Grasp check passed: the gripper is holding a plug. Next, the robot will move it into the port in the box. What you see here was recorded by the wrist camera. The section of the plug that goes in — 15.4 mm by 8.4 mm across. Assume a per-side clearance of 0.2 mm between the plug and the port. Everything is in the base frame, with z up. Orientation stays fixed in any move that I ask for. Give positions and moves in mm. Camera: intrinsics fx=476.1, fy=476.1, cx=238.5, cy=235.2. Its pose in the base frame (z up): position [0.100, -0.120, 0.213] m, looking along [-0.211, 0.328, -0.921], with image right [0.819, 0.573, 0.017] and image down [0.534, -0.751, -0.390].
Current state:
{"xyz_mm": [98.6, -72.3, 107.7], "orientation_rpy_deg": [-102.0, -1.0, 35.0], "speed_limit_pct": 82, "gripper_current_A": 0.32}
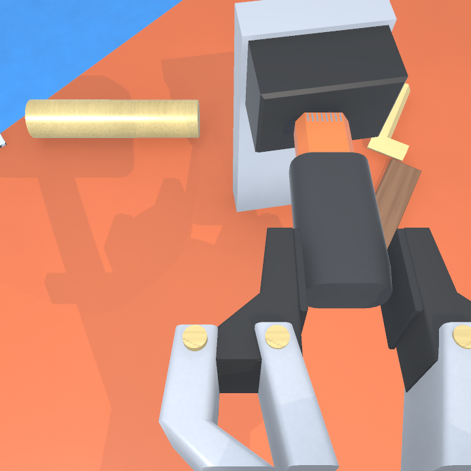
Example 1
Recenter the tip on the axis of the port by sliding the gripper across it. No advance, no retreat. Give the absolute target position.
[96.7, -74.2, 106.0]
